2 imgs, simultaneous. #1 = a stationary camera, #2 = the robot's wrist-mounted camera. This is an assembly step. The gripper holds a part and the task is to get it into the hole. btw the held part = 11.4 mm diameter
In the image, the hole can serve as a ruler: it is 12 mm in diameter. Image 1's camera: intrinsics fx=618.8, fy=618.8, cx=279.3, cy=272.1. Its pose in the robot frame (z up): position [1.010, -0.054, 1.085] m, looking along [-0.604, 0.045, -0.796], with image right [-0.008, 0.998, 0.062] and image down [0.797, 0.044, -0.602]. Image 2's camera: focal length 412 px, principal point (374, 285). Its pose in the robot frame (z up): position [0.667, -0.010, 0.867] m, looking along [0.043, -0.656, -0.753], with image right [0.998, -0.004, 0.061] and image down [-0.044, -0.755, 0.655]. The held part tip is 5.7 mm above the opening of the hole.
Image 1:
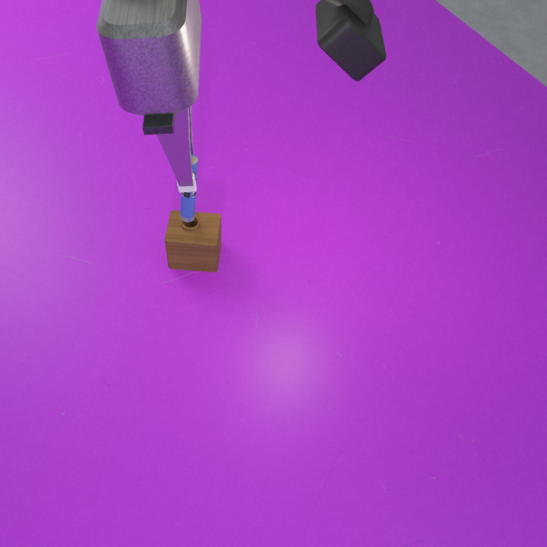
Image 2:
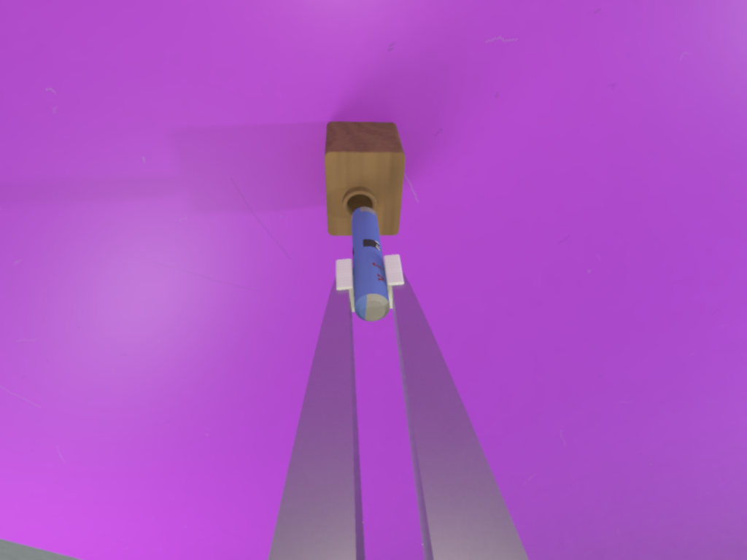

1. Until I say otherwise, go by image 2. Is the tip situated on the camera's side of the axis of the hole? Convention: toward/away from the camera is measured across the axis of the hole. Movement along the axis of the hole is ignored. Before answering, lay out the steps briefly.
Image 2: tip at (364, 216), hole at (359, 206)
Image 1: tip at (187, 218), hole at (190, 221)
Let g be the gap along the axis, d the offset away from image 2's camera, and s the offset to the right in image 2
s ≈ 1.6 mm
In image 2 it looks 4.6 mm out along the axis: 0.5 g + 0.87 d - 0.01 s = 4.6
In image 1 it looks 2.8 mm out along the axis: 0.67 g + 0.08 d - 0.74 s = 2.8
Solving: g = 5.7 mm, d = 2.0 mm
So: No
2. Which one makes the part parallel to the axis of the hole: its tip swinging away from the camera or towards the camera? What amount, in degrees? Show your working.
Tip at (364, 216)
50 mm back along its center line: (369, 281)
If it were straight, that would be at (369, 291)
The difference has a component of 9.3 px towards the camera
At about 2.14 px/mm, that's 9.3 / 2.14 = 4.3 mm
Its rear end leans asin(4.3 / 50) = 5° that way, so its tip points away from the camera
So: Towards, 5°
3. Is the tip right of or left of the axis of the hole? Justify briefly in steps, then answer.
Tip at (364, 216), hole at (359, 206)
Gap along the axis ≈ 5.7 mm
Pushed straight in, it lands at (363, 210)
Its miss has a component of 3.5 px right
Scale that way ≈ 2.19 px/mm
Offset = 3.5 / 2.19 = 1.6 mm
So: Right
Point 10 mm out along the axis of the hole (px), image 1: (189, 213)
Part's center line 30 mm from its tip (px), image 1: (188, 192)
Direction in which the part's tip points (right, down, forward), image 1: [-0.15, 0.60, 0.79]
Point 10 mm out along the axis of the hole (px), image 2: (360, 218)
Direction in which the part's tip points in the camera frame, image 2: [-0.06, -0.59, 0.81]
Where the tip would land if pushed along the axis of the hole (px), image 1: (187, 222)
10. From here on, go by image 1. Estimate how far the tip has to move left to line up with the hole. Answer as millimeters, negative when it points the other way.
-2.2
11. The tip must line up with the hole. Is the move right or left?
Right
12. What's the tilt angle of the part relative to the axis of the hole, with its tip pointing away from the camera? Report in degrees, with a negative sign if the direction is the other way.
1
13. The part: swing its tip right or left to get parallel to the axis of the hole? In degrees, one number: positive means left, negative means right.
-5
